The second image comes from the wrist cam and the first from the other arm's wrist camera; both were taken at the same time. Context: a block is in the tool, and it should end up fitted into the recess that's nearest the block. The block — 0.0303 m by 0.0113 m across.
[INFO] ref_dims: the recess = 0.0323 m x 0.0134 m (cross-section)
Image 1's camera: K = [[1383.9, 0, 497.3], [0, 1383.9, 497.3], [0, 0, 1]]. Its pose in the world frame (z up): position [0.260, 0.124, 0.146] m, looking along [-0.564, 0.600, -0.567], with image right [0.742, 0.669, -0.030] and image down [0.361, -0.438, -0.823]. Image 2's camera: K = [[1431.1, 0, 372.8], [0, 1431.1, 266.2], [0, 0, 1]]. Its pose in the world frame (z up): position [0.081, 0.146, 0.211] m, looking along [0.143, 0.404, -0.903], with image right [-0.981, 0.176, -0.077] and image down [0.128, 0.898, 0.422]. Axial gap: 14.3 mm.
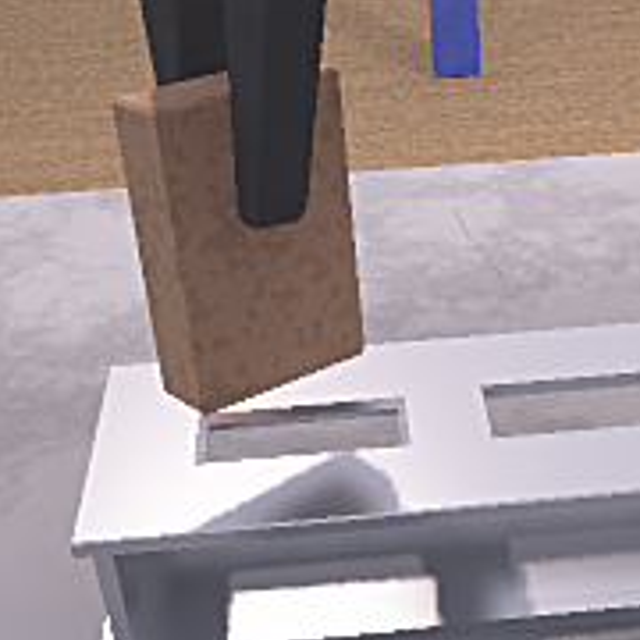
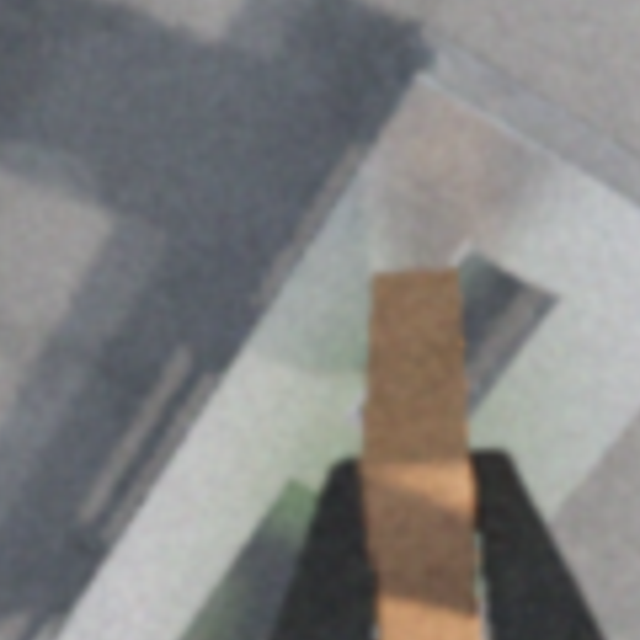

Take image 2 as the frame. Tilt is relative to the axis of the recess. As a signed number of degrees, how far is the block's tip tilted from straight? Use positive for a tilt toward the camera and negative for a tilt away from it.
+2°
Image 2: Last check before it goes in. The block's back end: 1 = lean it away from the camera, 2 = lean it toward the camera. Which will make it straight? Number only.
2
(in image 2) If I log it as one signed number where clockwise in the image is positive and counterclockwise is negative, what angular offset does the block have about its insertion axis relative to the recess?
-36°
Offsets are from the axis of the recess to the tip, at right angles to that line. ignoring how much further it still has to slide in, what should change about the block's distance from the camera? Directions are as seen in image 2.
make it farther
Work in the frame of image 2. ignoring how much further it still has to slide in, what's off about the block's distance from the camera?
it's too close
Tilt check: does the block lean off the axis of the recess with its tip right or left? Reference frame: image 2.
left
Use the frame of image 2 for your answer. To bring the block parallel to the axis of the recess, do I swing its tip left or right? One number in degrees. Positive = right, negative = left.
3
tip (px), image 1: [267, 375]
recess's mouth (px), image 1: [302, 429]
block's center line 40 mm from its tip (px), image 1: [232, 121]
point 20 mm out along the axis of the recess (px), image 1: [288, 322]
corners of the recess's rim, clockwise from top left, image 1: [206, 417], [396, 401], [401, 442], [202, 460]
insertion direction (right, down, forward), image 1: [0.03, 0.82, 0.57]
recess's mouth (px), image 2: [448, 359]
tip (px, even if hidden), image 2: [422, 366]
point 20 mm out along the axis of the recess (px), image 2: [444, 430]
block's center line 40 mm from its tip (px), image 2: [424, 550]
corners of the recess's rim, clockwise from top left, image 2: [469, 252], [548, 298], [429, 458], [354, 416]
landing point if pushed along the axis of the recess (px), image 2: [427, 318]
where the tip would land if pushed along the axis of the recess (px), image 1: [278, 451]
